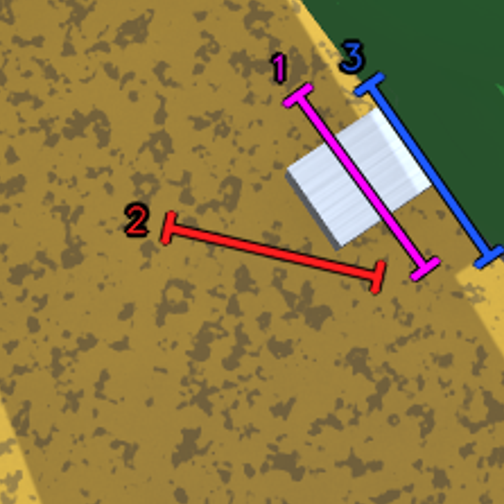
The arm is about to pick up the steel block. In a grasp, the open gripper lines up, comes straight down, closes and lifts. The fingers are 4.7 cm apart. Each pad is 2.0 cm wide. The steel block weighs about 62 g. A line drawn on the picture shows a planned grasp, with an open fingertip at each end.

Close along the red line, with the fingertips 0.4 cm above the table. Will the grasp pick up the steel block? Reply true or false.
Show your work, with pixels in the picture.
Open fingertips: (168, 227) and (377, 277)
Way in: clear.
The fingers overlap it by 1.0 cm from their tips.
They only catch its edge, so the first finger pushes it aside.
Answer: false
